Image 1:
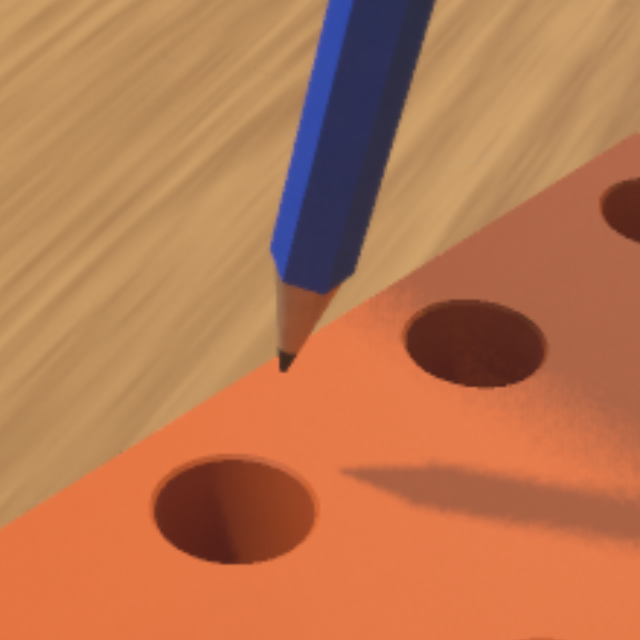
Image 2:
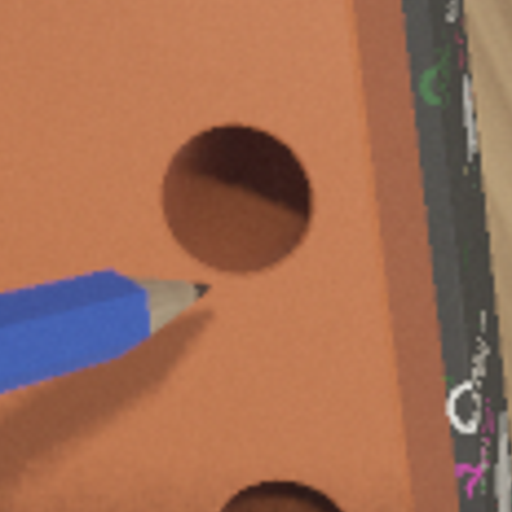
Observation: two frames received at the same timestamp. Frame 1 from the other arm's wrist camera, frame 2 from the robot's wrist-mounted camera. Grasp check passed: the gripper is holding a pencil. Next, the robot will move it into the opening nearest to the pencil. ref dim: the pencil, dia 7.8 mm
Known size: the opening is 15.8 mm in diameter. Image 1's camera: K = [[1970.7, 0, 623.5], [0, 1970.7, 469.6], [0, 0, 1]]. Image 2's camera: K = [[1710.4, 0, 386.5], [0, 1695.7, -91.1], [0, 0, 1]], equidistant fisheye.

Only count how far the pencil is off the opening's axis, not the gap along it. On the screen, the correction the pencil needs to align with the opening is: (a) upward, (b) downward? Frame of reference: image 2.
(a) upward

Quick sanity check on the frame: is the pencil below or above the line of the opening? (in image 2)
Below

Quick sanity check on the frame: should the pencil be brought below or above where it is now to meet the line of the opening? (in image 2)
Above

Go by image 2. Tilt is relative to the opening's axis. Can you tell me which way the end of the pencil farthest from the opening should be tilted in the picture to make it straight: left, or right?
Right

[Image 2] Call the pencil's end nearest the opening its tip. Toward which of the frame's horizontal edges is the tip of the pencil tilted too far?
Toward the bottom edge

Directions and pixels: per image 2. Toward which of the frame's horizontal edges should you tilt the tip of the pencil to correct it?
Toward the top edge
